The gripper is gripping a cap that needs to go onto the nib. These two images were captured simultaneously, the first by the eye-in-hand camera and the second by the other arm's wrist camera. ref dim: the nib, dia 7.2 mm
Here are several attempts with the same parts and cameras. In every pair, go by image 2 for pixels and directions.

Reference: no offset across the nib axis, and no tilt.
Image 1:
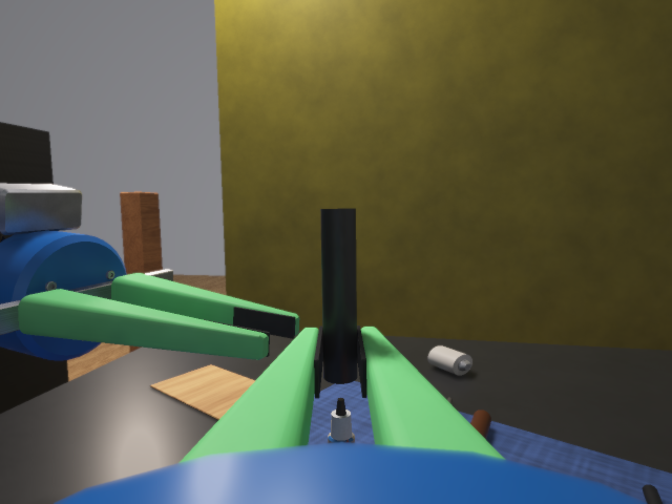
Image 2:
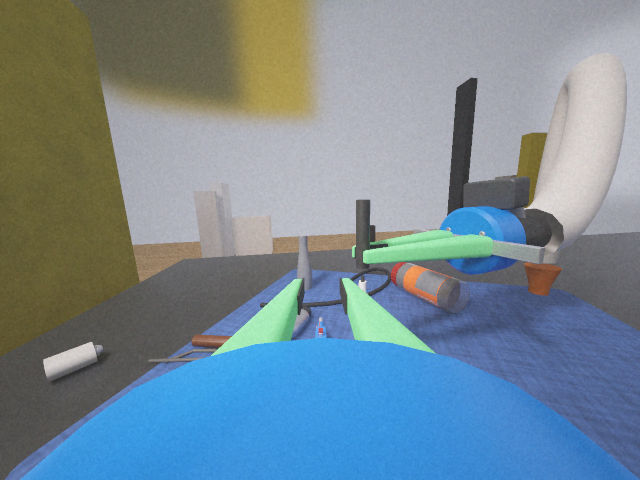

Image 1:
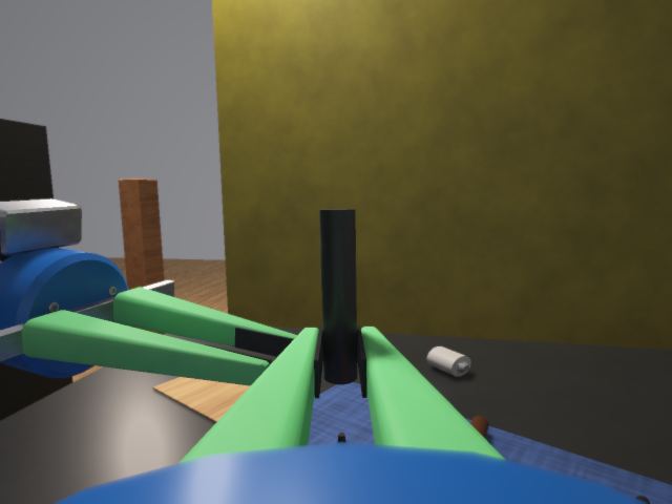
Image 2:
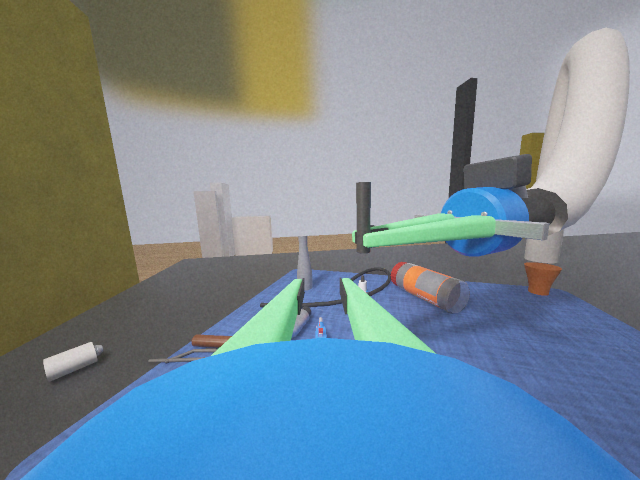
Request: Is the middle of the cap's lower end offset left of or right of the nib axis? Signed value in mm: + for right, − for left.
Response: 0.3
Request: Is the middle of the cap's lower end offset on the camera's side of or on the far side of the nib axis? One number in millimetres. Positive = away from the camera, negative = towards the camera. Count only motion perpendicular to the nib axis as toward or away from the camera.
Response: 0.1
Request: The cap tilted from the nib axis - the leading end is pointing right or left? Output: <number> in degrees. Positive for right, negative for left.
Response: 0.0
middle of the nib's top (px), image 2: (362, 275)
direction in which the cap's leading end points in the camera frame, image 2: [0.03, 0.98, 0.19]

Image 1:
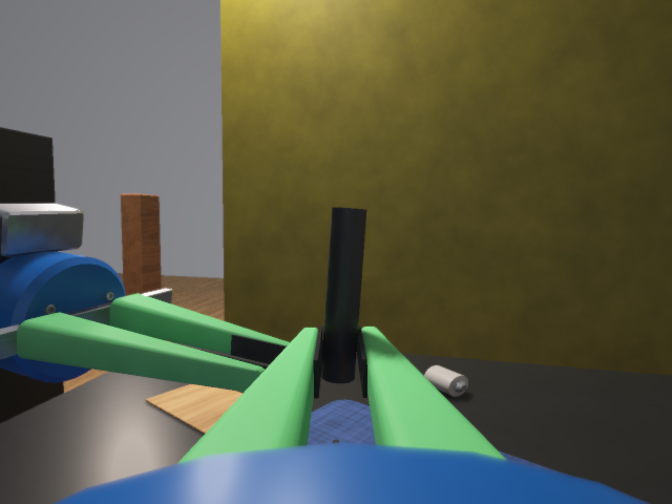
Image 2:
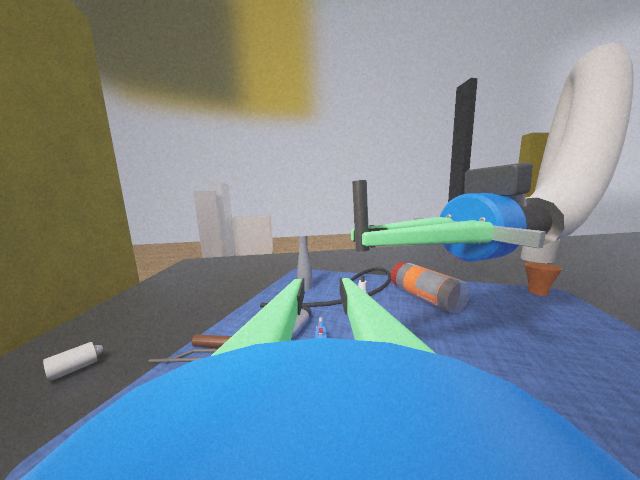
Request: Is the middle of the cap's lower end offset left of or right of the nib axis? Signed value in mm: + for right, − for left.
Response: -0.2
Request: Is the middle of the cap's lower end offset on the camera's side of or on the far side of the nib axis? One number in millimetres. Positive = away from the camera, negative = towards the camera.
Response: 0.2
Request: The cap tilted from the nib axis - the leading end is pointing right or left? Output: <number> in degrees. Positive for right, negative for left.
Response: 2.7
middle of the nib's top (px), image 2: (362, 275)
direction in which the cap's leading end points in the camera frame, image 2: [0.07, 0.99, 0.14]
